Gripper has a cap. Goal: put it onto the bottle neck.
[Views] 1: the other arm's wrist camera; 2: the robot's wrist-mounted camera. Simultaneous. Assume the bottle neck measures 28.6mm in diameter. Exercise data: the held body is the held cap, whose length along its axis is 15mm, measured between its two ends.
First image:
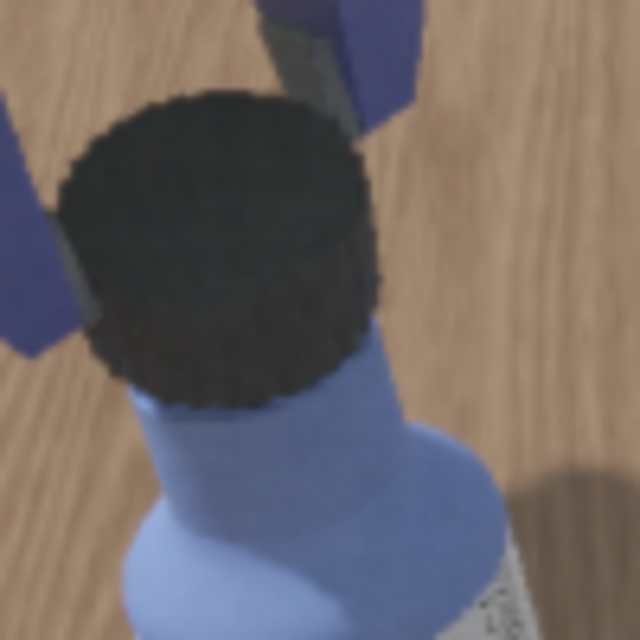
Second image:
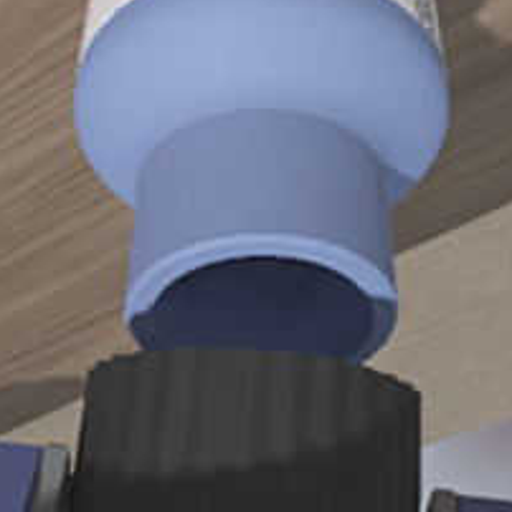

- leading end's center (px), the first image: (231, 295)
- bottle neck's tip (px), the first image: (250, 345)
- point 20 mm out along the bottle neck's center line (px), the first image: (201, 190)
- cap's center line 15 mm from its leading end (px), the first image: (212, 197)
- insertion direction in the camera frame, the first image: [0.20, 0.83, 0.53]
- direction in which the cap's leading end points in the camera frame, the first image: [0.04, 0.66, 0.75]
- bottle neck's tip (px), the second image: (262, 321)
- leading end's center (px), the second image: (254, 389)
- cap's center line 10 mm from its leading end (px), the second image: (246, 499)
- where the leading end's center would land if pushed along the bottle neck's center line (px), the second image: (255, 324)
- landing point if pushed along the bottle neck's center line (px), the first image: (248, 349)
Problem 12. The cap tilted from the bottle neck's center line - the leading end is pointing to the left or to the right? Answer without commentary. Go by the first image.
left
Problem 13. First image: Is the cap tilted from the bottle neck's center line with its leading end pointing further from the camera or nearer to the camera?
further
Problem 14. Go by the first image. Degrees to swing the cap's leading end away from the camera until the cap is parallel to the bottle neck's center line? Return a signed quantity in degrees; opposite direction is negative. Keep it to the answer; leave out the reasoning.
-18
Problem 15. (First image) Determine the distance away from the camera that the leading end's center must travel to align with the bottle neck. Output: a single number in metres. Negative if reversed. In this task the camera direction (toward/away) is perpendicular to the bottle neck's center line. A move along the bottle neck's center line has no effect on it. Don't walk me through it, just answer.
+0.0008
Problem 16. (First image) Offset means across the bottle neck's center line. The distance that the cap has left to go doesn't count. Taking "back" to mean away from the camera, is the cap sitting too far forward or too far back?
too far forward
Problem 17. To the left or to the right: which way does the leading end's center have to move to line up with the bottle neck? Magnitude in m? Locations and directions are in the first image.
right, 0.0004 m
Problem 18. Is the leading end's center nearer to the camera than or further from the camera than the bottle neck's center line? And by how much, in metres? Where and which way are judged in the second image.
further, 0.0006 m
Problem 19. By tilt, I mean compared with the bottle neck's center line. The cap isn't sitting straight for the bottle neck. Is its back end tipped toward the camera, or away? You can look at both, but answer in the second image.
Away
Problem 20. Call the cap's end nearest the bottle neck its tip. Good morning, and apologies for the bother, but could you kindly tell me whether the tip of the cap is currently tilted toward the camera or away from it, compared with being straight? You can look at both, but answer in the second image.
Toward
